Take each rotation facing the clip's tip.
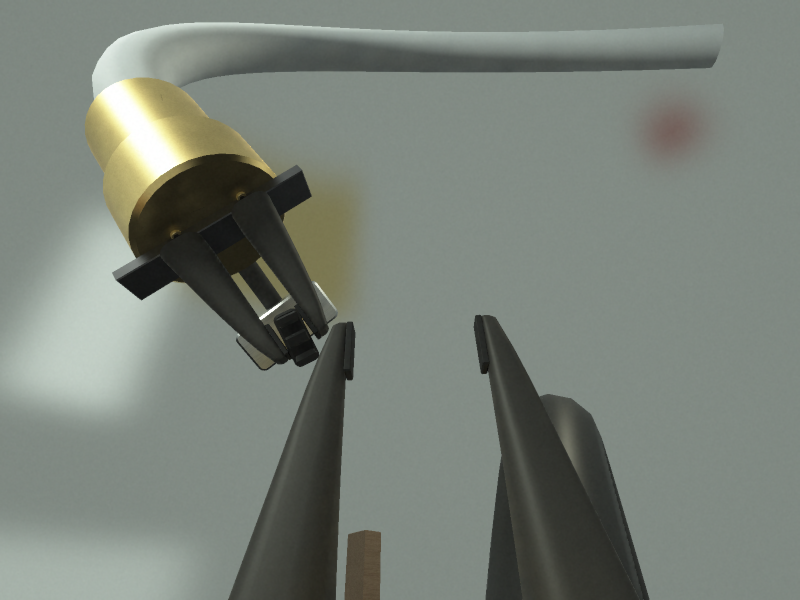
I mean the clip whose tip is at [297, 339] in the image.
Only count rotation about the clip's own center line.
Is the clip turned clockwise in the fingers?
Yes
